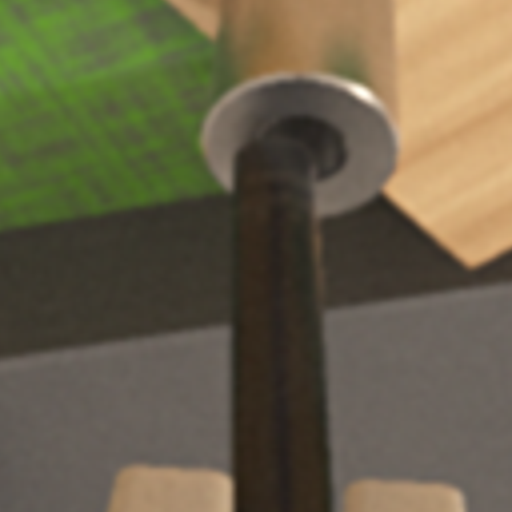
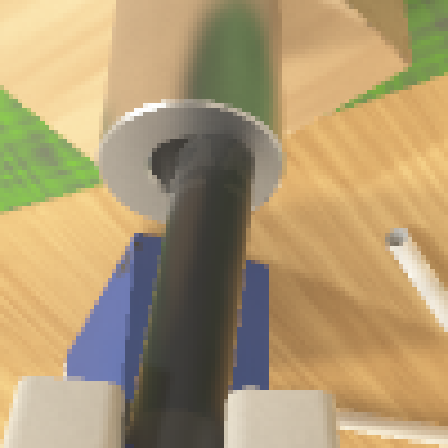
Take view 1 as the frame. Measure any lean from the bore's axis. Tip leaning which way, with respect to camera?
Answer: Toward the camera.

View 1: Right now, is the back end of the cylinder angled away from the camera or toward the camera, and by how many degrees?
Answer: Away from the camera, 4 degrees

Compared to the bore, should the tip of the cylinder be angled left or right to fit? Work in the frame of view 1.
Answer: Right.

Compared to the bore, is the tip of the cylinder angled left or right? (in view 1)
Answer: Left.

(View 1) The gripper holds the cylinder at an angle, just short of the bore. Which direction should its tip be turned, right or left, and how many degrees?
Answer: Right, 4 degrees

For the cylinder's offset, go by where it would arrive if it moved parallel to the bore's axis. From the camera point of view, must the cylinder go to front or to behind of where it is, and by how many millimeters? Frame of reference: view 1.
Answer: To front, 2 mm

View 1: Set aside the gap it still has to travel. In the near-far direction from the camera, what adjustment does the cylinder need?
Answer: Move it nearer the camera.

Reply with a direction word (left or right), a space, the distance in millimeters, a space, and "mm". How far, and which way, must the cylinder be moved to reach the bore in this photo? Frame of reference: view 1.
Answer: right 3 mm
